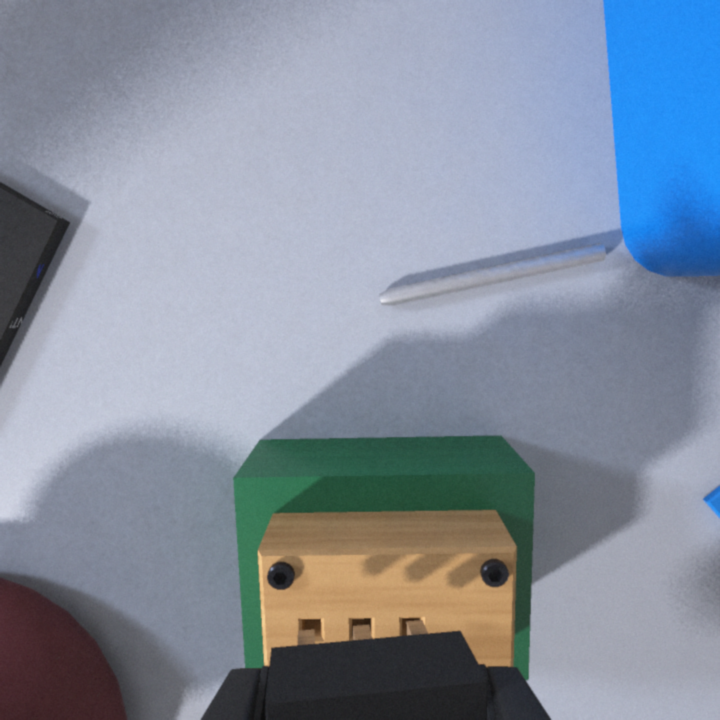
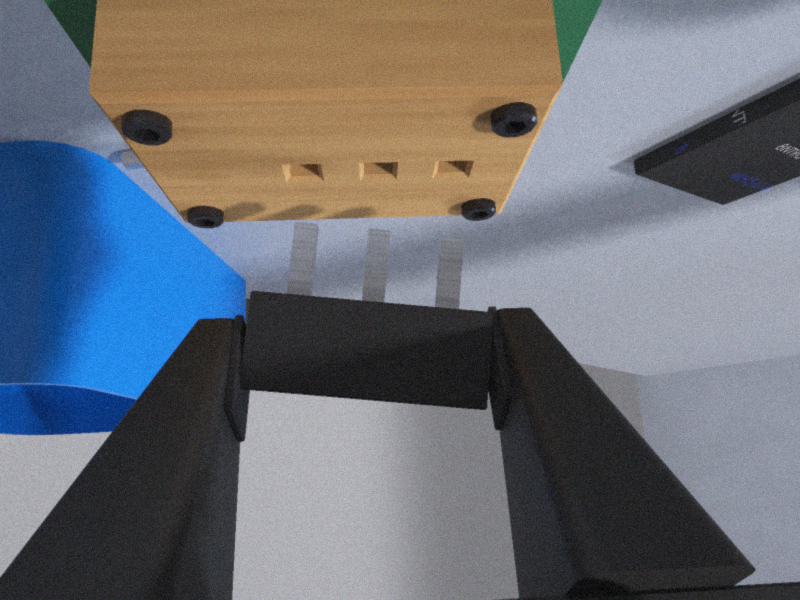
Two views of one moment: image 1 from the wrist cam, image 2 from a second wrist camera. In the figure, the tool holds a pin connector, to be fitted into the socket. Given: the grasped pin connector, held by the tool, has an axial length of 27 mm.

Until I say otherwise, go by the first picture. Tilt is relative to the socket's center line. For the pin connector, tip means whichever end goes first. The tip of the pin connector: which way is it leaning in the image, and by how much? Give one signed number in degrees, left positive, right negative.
7°
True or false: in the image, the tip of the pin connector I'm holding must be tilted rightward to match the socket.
True
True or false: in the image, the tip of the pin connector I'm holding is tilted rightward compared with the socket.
False
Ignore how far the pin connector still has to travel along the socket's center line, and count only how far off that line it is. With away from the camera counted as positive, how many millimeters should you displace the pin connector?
5.2 mm
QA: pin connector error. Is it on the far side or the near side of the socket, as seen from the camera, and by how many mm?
Near side, 5.2 mm
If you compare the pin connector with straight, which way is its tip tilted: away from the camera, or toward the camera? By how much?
Away from the camera, 7 degrees
